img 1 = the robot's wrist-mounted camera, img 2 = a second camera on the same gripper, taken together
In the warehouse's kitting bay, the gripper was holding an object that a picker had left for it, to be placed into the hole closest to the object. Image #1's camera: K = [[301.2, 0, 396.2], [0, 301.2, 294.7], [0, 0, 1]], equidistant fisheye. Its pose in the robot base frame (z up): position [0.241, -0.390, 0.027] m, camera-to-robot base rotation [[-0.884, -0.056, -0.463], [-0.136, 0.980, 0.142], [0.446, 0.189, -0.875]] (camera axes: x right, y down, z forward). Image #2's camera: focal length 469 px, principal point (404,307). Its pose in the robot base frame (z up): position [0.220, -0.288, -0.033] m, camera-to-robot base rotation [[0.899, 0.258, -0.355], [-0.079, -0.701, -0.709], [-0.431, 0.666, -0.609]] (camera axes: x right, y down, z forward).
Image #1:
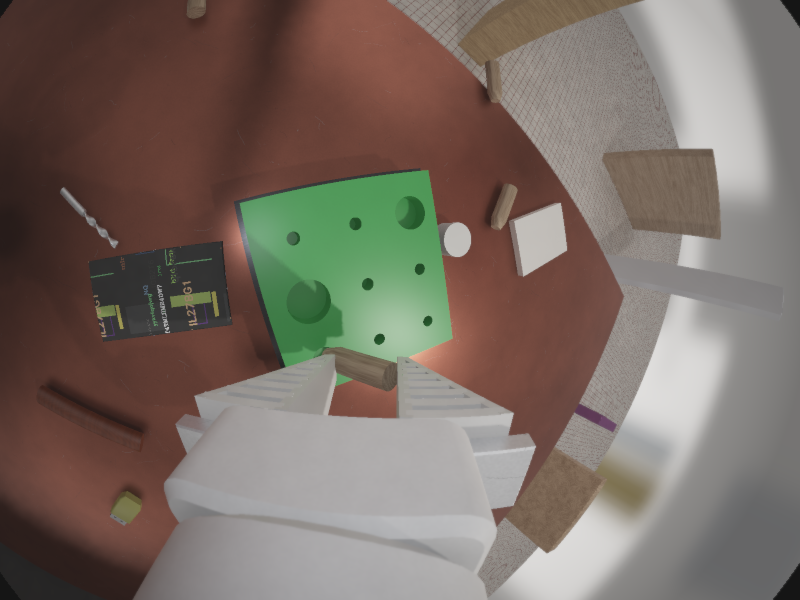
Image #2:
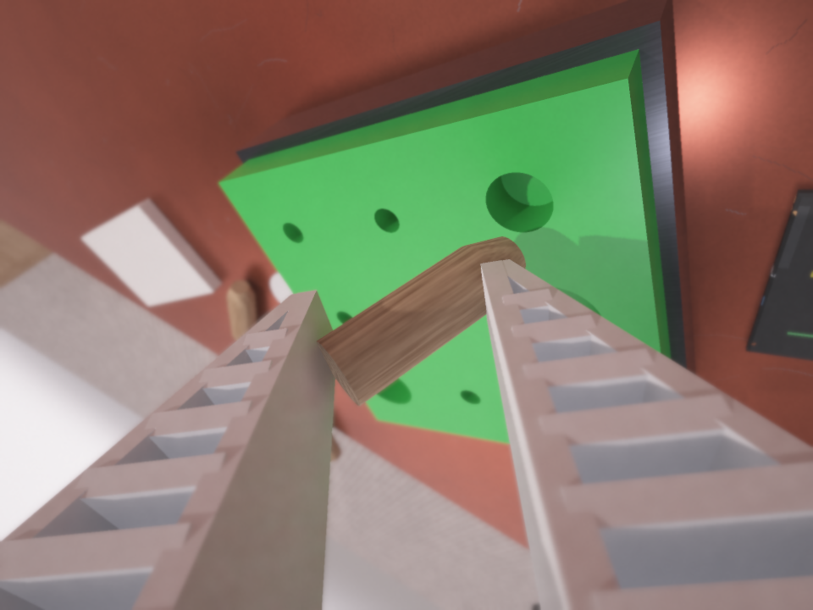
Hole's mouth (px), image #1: (325,358)
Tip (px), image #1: (327,355)
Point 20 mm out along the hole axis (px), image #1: (336,376)
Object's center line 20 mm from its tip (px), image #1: (360,367)
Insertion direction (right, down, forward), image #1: [-0.45, -0.19, 0.87]
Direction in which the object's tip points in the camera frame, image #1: [-0.82, -0.10, 0.57]
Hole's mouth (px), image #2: (518,203)
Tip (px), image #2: (509,255)
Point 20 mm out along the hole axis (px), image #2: (481,274)
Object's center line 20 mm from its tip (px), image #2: (419,317)
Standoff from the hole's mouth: 8.5 mm
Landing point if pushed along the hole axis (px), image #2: (523,227)
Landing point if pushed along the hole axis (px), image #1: (323,349)

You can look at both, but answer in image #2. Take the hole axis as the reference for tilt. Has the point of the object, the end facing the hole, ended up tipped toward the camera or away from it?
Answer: Toward the camera

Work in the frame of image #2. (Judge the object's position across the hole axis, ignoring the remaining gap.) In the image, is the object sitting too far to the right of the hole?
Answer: Yes

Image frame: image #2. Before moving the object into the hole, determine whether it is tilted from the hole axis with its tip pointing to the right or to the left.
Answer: Right

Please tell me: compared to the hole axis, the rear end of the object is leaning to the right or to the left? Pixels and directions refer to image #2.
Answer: Left

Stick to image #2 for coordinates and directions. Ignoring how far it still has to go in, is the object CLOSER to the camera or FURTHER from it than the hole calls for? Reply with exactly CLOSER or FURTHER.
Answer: FURTHER
